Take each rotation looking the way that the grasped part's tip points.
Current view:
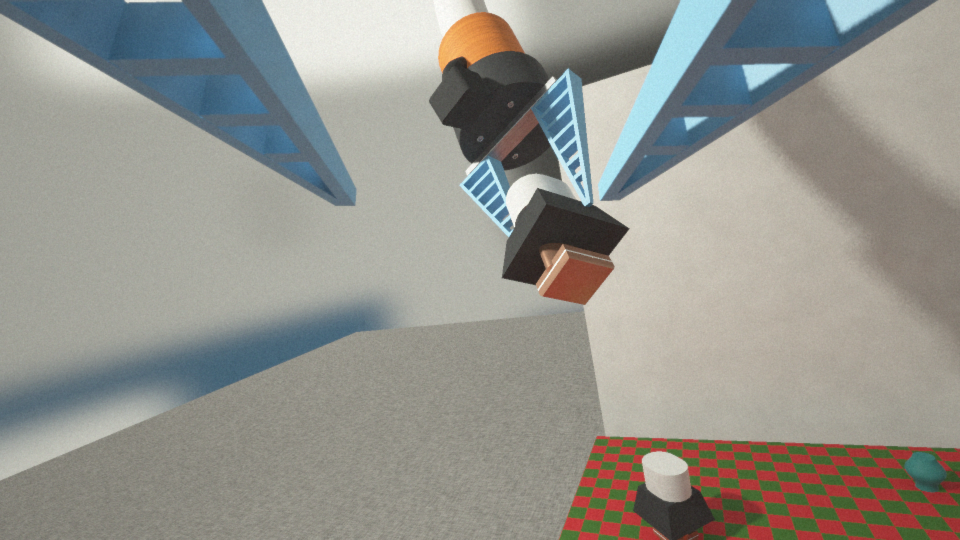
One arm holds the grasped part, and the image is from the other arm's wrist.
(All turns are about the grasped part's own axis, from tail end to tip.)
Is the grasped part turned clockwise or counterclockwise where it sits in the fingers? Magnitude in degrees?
clockwise, 15°
